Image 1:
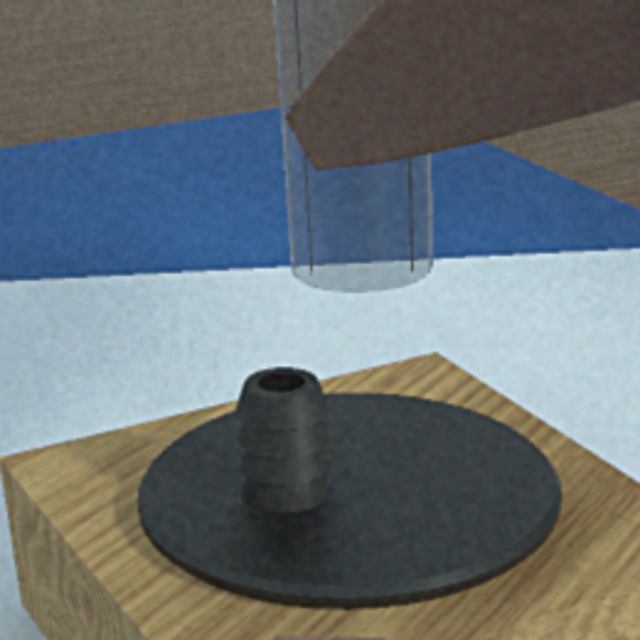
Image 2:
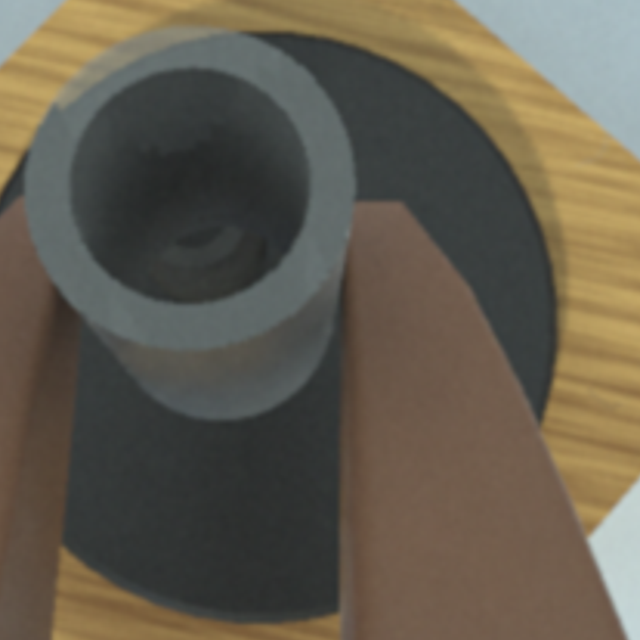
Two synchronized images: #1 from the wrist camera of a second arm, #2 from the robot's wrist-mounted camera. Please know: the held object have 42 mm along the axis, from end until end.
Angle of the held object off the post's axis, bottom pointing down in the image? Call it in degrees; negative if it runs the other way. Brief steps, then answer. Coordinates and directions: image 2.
Bottom at [222, 307]
30 mm back along its center line: [202, 230]
If it were straight, that would be at [194, 247]
The difference has a component of 16.6 px up in the image
At about 16.77 px/mm, that's 16.6 / 16.77 = 1.0 mm
Its top leans asin(1.0 / 30) = 2° that way, so its bottom points down in the image
=> 2

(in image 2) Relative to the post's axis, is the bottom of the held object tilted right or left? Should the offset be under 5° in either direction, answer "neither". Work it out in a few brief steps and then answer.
Bottom at [222, 307]
30 mm back along its center line: [202, 230]
If it were straight, that would be at [194, 247]
The difference has a component of 7.3 px right
At about 16.87 px/mm, that's 7.3 / 16.87 = 0.4 mm
Its top leans asin(0.4 / 30) = 1° that way, so its bottom points left
=> neither

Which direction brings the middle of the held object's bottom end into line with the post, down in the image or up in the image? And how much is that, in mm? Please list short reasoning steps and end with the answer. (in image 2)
Bottom at [222, 307], post at [192, 213]
Gap along the axis ≈ 14.7 mm
Pushed straight on, it lands at [231, 327]
Its miss has a component of 114.0 px down in the image
Scale that way ≈ 11.54 px/mm
Offset = 114.0 / 11.54 = 9.9 mm
=> up, 9.9 mm
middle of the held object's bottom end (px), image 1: [362, 269]
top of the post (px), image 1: [281, 382]
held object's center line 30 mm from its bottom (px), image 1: [351, 10]
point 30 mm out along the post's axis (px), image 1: [270, 145]
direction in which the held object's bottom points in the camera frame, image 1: [0.02, 0.86, 0.51]
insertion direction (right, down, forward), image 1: [-0.01, 0.85, 0.53]
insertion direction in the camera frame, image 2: [0.00, 0.21, 0.98]
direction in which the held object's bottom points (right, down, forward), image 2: [-0.01, 0.24, 0.97]
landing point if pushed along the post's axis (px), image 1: [364, 380]

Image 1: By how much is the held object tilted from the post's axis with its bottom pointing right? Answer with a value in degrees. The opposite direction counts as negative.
1

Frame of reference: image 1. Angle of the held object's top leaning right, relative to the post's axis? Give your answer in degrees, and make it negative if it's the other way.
-1

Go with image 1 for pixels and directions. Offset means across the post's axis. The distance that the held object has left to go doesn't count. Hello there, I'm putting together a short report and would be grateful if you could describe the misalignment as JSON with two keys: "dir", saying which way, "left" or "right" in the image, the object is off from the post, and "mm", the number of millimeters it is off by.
{"dir": "right", "mm": 10.5}
